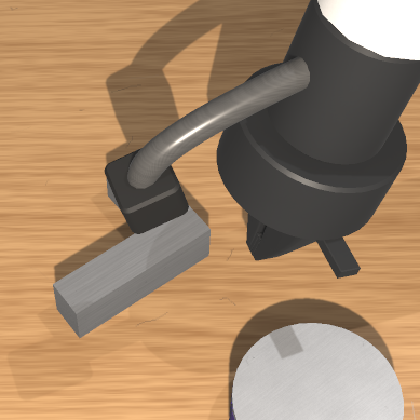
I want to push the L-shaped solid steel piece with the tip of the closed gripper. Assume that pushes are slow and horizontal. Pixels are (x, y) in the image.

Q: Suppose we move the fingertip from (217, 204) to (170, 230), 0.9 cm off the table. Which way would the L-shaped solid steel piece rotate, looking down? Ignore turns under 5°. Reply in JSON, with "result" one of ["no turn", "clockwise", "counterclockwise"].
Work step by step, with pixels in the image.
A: In the image, it goes mostly left.
The center of mass is at (137, 244). Projected to the push's height, it's at (137, 249).
The push's line passes through the center of mass.
Pushing left, through the center of mass, slides it with almost no turn.
Answer: {"result": "no turn"}
